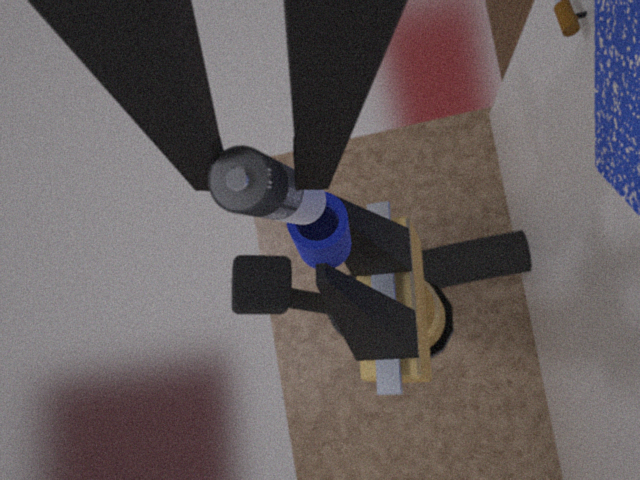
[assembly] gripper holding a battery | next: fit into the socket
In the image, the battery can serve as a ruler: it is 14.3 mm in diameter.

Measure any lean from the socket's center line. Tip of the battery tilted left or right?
Right
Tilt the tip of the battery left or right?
Left
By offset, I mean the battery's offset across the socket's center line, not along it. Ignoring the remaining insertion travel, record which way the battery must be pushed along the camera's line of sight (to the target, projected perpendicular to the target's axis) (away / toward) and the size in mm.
Away, 2.7 mm
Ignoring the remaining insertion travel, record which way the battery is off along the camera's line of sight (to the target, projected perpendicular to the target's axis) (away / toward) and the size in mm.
Toward, 2.7 mm
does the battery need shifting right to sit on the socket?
yes
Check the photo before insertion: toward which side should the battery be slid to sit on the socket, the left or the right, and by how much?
The right, 2.4 mm
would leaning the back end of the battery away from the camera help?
yes
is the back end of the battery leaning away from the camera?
no
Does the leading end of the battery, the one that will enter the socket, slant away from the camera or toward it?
away
